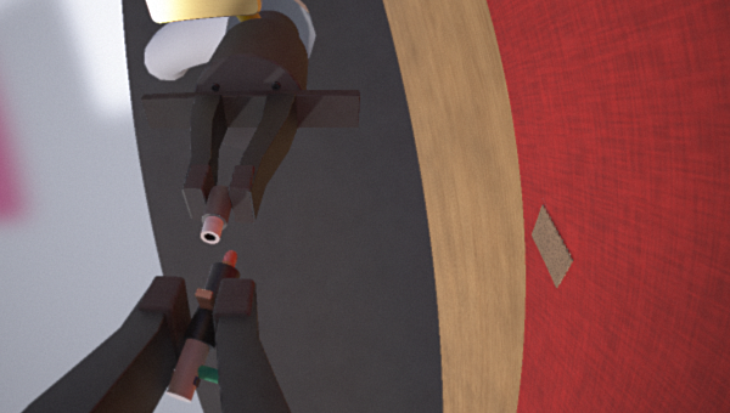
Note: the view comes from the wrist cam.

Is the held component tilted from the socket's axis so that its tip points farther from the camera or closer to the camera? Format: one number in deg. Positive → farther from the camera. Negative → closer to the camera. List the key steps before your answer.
If it were straight, the held component would be seen about 55° from end-on
It's seen about 59° from end-on
Its tail end leans 59 - 55 = 4° farther from the camera, so its tip points closer to the camera
Answer: -4
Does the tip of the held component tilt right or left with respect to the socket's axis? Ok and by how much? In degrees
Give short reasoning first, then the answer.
Tip at [232, 252]
30 mm back along its center line: [199, 341]
If it were straight, that would be at [213, 343]
The difference has a component of 13.6 px left
At about 3.9 px/mm, that's 13.6 / 3.9 = 3.5 mm
Its tail end leans asin(3.5 / 30) = 7° that way, so its tip points right
Answer: 7° right
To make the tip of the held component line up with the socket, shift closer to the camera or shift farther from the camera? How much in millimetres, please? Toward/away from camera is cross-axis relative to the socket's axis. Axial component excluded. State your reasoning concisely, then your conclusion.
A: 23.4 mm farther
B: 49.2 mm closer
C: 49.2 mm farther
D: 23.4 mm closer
Tip at [232, 252], socket at [209, 237]
Gap along the axis ≈ 20.9 mm
Pushed straight in, it lands at [243, 203]
Its miss has a component of 41.2 px closer to the camera
Scale that way ≈ 1.76 px/mm
Offset = 41.2 / 1.76 = 23.4 mm
Answer: A
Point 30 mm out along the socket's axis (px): [191, 305]
